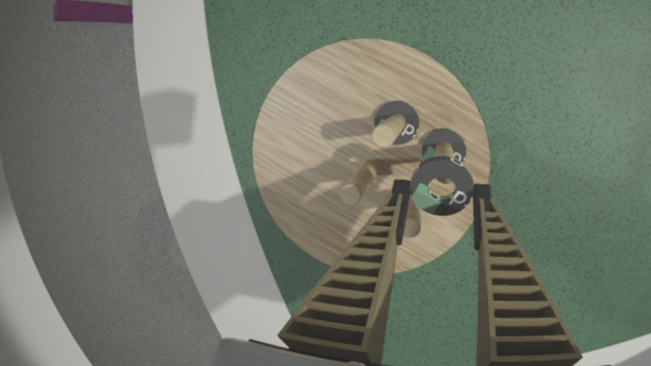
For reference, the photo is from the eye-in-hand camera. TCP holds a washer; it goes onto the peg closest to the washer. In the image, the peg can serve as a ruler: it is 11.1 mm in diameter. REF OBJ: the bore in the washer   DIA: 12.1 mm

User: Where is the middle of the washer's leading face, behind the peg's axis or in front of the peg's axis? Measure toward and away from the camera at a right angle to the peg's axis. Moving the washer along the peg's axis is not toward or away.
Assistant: behind
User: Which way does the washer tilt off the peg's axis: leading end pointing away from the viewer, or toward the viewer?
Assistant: toward
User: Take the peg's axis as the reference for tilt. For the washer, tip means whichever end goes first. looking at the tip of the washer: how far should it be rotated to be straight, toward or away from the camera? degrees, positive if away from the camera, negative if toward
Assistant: +11°
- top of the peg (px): (445, 173)
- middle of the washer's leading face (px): (442, 184)
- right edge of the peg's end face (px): (456, 172)
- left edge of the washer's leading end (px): (411, 185)
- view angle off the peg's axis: 16°
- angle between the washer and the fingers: 13°
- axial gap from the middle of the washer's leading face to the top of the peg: 10.8 mm
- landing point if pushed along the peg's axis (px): (441, 177)
